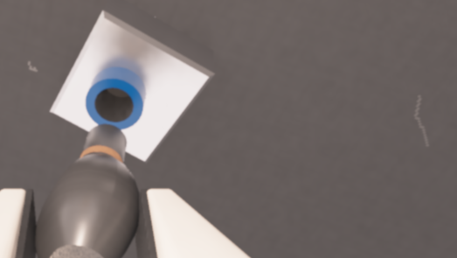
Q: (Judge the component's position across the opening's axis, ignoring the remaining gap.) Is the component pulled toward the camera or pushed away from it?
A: pushed
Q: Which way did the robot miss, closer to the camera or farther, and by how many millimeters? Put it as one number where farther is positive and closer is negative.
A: +3.6 mm
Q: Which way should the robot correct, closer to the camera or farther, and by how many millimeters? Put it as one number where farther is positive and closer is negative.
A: -3.6 mm
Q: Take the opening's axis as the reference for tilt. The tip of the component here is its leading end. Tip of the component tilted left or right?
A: Left
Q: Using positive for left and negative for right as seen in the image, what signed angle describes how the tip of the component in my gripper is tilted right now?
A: 1.6°
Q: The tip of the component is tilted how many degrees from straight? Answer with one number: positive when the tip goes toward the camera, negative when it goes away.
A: +1.7°
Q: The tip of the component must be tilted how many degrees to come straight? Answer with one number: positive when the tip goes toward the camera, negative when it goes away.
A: -1.7°
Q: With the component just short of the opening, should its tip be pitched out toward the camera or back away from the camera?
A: Back away from the camera
